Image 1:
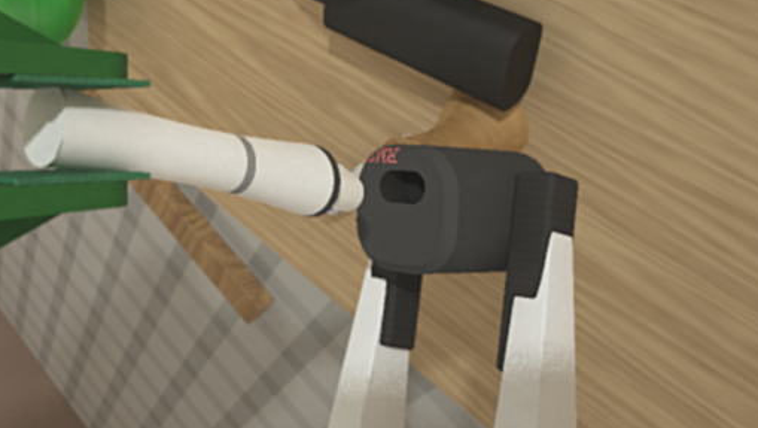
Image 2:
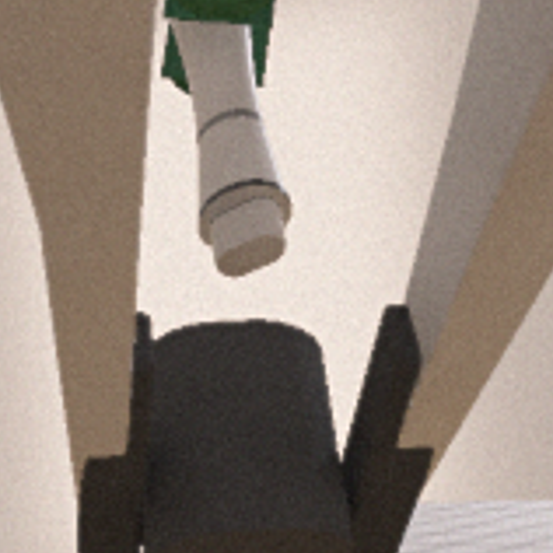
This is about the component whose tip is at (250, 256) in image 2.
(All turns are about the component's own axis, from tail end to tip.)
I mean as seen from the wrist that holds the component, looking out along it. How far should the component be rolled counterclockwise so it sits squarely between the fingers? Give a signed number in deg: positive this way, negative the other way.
29
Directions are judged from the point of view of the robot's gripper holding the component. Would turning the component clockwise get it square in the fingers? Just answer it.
No
